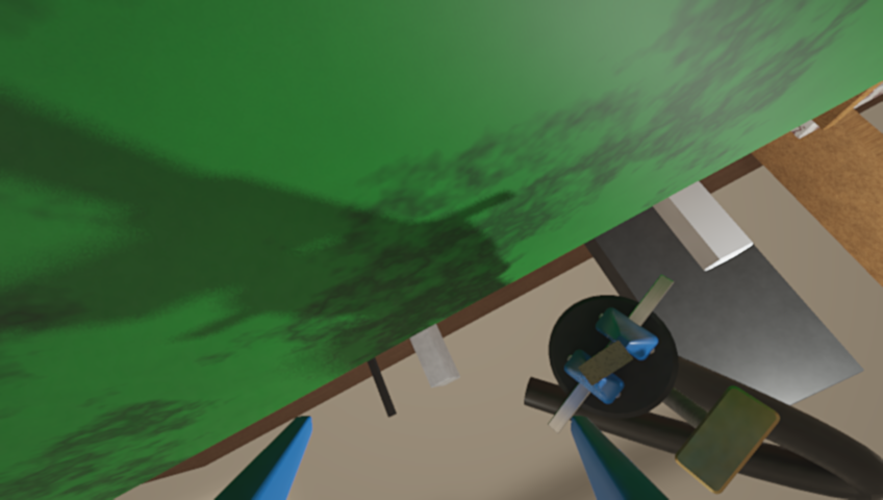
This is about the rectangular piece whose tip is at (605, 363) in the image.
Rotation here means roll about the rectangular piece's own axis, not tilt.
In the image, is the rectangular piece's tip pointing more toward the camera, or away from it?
toward
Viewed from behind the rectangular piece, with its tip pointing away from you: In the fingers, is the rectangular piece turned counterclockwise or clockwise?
counterclockwise
